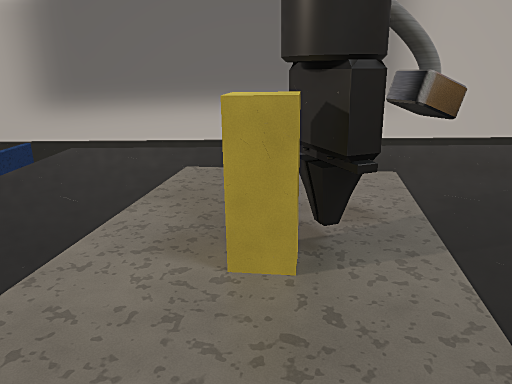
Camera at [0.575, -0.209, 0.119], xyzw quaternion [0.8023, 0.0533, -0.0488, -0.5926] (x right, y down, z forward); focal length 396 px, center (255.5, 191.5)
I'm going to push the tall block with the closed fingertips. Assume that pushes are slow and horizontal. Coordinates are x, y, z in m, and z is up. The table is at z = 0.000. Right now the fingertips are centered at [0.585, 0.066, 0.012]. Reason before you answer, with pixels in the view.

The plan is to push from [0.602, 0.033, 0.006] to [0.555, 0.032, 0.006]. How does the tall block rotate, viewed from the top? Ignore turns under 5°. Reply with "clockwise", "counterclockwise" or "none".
Center of mass: [263, 182]
Path: [353, 250] to [281, 247]
Looking along the push, its line passes 0.009 m right of the center of mass.
Pushing on the right turns it counterclockwise.
Answer: counterclockwise
